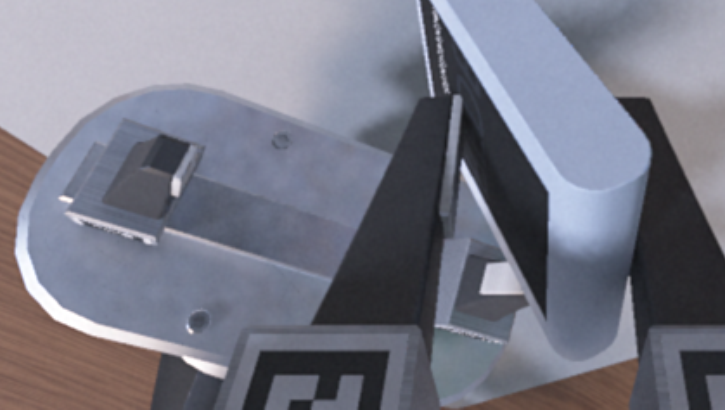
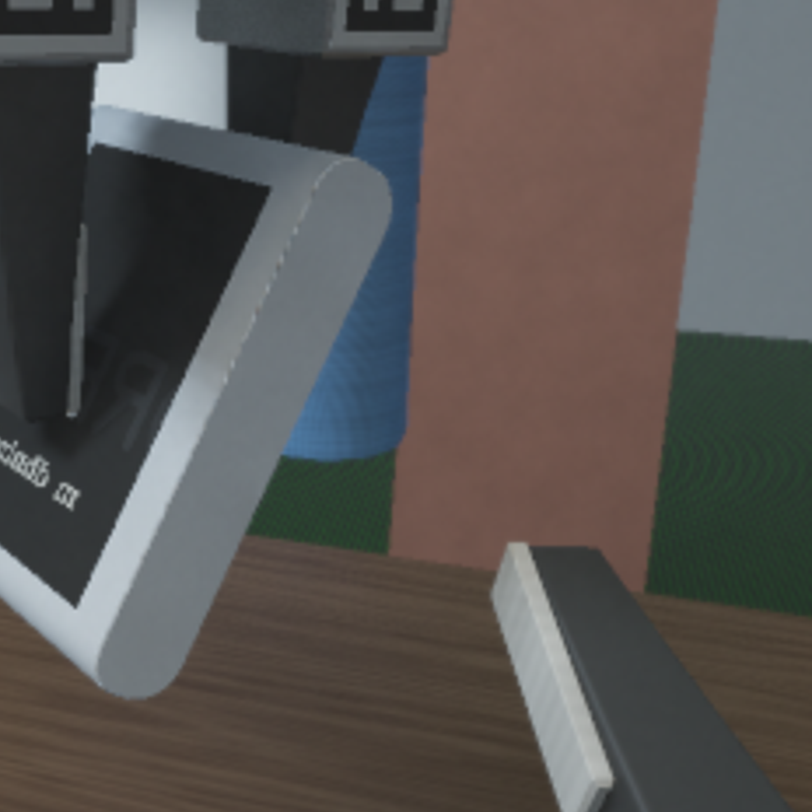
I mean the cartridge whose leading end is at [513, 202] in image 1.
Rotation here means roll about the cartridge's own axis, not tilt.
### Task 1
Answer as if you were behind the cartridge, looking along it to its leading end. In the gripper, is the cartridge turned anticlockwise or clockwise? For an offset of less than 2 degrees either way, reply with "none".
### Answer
anticlockwise

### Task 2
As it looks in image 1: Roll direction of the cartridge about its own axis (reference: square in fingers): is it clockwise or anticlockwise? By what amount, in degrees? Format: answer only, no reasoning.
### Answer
28 degrees anticlockwise

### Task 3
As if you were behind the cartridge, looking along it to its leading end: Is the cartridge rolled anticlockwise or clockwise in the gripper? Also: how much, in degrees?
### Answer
28 degrees anticlockwise
